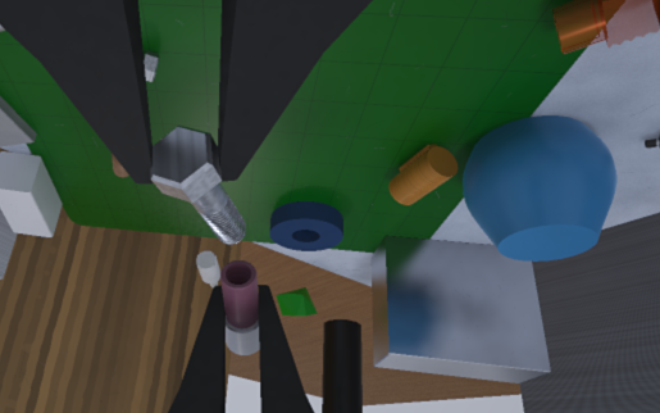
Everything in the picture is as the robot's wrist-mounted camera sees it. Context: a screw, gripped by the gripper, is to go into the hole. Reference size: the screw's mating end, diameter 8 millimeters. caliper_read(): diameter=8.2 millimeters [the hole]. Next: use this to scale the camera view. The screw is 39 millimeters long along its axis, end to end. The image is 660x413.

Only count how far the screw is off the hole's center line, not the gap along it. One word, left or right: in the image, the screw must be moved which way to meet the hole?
right
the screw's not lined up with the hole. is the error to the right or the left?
to the left
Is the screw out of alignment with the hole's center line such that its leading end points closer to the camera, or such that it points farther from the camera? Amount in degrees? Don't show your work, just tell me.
17° farther
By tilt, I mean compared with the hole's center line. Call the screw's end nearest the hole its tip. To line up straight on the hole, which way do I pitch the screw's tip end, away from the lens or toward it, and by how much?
Toward the lens, 17°
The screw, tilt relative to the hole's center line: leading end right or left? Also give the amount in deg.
12° right
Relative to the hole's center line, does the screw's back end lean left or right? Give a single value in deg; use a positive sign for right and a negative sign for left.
-12
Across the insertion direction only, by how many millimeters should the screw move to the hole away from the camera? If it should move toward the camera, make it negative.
+7 mm
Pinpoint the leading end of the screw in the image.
(232, 230)
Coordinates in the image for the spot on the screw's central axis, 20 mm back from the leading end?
(209, 197)
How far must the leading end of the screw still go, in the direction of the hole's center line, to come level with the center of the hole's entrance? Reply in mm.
30 mm
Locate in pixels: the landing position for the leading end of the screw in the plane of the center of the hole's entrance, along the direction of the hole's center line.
(238, 294)
